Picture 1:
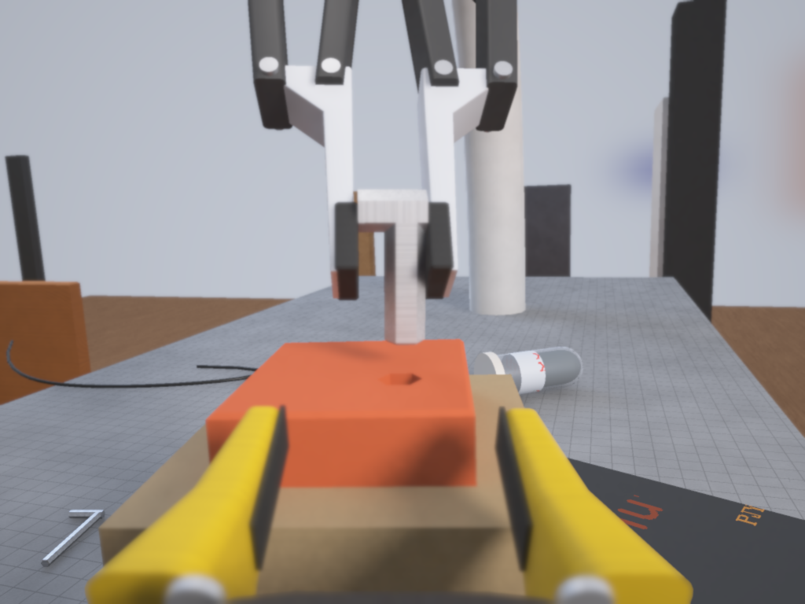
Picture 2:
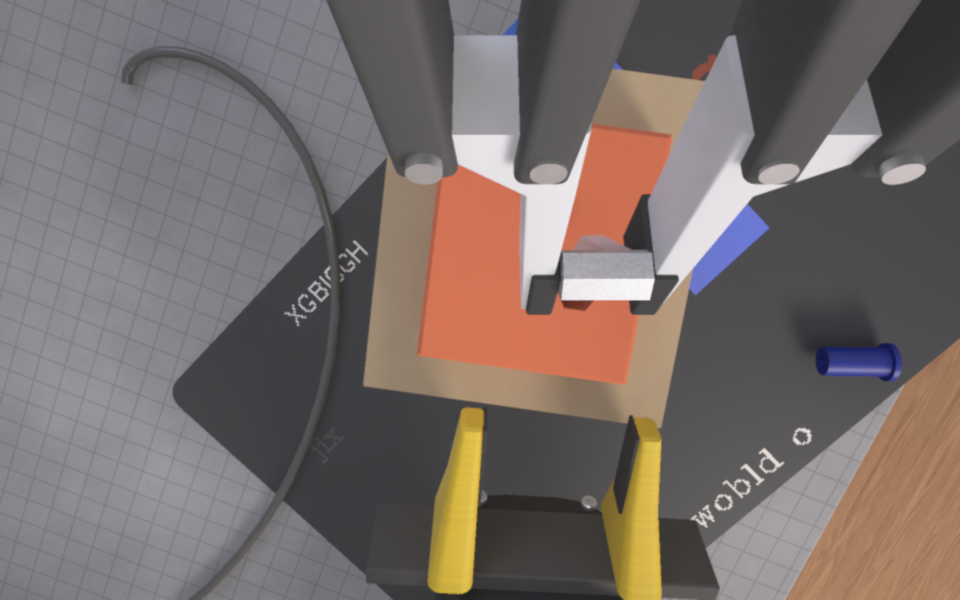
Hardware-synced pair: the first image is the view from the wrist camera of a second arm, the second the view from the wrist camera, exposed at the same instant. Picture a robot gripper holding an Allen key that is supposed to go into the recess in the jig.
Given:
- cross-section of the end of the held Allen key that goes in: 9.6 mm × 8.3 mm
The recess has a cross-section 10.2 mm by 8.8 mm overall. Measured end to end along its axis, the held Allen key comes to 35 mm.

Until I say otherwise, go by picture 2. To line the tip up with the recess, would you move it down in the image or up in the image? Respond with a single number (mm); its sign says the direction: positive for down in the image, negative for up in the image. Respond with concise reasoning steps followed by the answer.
Tip at (591, 253), recess at (577, 291)
Gap along the axis ≈ 6.2 mm
Pushed straight in, it lands at (587, 250)
Its miss has a component of 41.1 px up in the image
Scale that way ≈ 4.21 px/mm
Offset = 41.1 / 4.21 = 9.8 mm
So: 9.8
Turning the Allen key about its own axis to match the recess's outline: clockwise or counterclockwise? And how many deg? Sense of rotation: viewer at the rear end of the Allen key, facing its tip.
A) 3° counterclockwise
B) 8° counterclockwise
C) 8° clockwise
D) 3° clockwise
C
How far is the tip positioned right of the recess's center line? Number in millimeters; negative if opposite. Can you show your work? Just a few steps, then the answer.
Tip at (591, 253), recess at (577, 291)
Gap along the axis ≈ 6.2 mm
Pushed straight in, it lands at (587, 250)
Its miss has a component of 9.0 px right
Scale that way ≈ 4.27 px/mm
Offset = 9.0 / 4.27 = 2.1 mm
So: 2.1
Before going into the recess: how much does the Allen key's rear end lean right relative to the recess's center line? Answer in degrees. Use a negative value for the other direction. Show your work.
Tip at (591, 253)
30 mm back along its center line: (619, 274)
If it were straight, that would be at (613, 272)
The difference has a component of 6.2 px right
At about 5.63 px/mm, that's 6.2 / 5.63 = 1.1 mm
Its rear end leans asin(1.1 / 30) = 2° that way, so its tip points left
So: 2
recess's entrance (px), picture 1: (399, 379)
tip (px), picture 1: (404, 341)
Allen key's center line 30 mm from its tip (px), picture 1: (405, 213)
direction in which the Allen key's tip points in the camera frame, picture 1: [0.00, 0.98, 0.17]
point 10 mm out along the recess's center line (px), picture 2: (582, 299)
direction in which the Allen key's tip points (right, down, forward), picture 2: [0.00, -0.19, 0.98]
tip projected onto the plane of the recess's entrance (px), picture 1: (405, 366)
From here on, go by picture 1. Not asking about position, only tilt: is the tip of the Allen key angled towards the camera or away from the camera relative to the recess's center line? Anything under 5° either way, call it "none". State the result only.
none
